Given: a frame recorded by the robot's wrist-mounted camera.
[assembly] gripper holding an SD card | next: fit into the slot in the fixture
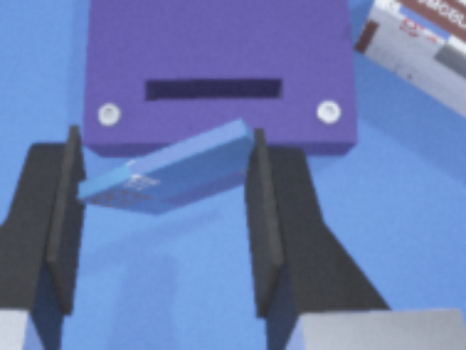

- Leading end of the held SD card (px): (217, 188)
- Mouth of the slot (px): (213, 88)
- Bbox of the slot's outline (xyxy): [144, 78, 282, 100]
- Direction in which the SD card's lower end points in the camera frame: [0.31, 0.06, 0.95]
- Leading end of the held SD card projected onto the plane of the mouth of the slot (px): (217, 190)

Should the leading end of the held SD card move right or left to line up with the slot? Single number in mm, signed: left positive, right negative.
0.7

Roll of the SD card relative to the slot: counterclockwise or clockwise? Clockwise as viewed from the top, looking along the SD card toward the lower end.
Counterclockwise

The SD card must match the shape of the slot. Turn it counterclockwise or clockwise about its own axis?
Clockwise

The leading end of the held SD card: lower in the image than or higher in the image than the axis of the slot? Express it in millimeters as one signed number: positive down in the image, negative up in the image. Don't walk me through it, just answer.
19.3

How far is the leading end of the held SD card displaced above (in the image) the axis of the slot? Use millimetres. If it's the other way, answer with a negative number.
-19.3

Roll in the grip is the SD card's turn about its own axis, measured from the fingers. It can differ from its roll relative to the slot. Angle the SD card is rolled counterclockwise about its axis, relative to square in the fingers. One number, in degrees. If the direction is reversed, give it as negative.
18.5

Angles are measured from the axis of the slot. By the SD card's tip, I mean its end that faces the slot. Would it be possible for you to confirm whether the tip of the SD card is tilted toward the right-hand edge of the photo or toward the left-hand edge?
It is tilted toward the right-hand edge.
